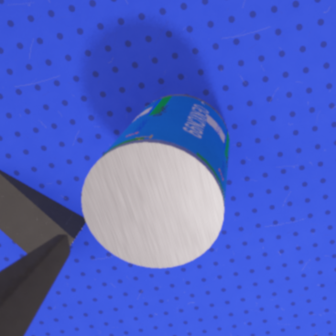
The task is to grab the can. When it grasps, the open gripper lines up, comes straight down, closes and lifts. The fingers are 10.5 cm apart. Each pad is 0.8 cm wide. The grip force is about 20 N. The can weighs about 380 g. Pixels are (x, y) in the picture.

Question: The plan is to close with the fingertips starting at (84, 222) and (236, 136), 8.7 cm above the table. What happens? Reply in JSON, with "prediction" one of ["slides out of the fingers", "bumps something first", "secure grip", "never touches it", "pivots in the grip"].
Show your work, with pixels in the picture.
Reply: Way in: clear.
The fingers overlap it by 2.3 cm from their tips.
Width at the pads: 7.3 cm
Once gripped, the pads press on it about 5° from head-on.
Weight: about 380 g
Center of mass: (170, 169), 0.6 cm horizontally from the middle of where it's gripped
The pads can hold that.
Answer: {"prediction": "secure grip"}
